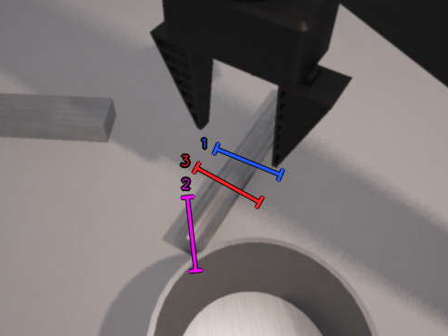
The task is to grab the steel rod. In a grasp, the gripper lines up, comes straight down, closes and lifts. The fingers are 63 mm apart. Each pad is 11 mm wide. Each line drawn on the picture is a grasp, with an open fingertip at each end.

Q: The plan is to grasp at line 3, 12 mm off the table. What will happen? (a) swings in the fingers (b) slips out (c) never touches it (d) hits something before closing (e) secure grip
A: a
